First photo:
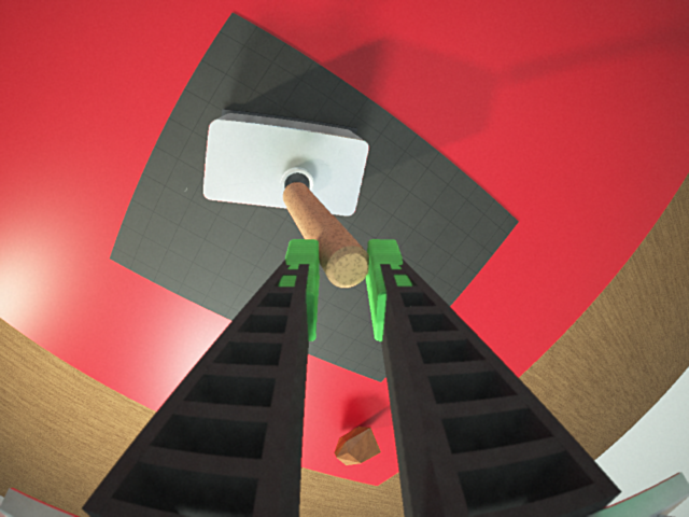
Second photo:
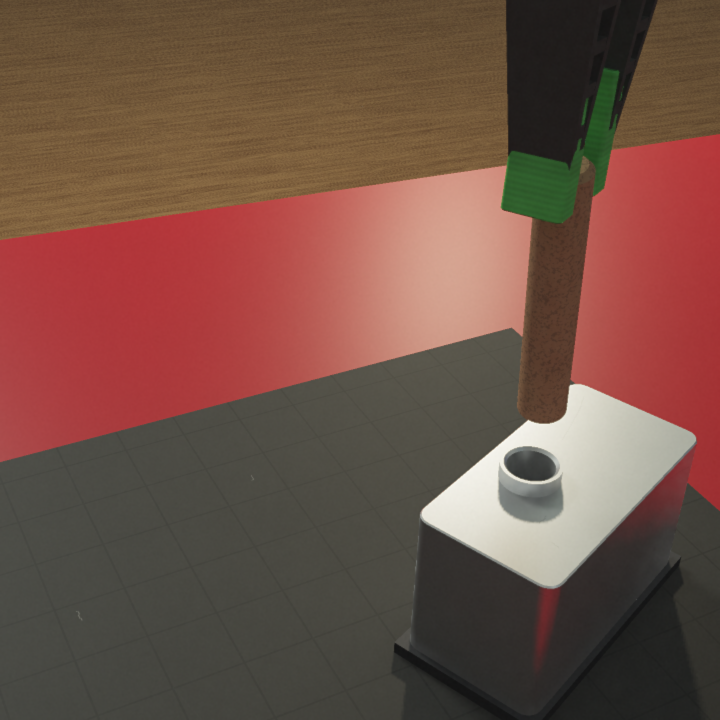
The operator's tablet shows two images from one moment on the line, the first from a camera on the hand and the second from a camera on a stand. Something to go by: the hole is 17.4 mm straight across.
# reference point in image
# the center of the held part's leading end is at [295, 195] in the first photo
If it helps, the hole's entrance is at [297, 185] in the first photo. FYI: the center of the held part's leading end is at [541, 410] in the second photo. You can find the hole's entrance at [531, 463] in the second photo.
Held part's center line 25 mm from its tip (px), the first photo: [304, 207]
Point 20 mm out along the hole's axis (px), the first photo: [298, 194]
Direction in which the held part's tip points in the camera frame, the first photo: [-0.32, -0.42, 0.85]
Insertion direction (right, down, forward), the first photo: [-0.16, -0.45, 0.88]
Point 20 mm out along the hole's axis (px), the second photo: [538, 417]
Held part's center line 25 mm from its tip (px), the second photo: [547, 356]
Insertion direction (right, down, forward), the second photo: [-0.03, 0.83, 0.55]
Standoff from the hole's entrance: 2.18 cm
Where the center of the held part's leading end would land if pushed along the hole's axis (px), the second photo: [534, 461]
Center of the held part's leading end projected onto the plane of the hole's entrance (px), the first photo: [294, 185]

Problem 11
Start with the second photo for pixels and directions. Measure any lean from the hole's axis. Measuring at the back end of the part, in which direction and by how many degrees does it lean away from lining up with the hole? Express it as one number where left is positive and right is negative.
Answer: +2°

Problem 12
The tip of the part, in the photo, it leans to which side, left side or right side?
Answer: right

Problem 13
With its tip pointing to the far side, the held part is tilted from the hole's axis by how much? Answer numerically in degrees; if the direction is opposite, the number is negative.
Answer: 9

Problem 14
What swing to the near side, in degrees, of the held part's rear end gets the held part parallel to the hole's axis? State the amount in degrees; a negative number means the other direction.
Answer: -9

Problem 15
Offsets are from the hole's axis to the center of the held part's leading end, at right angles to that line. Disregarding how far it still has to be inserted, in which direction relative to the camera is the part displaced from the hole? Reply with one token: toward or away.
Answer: away

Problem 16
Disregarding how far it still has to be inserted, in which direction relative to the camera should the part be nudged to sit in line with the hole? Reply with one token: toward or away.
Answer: toward
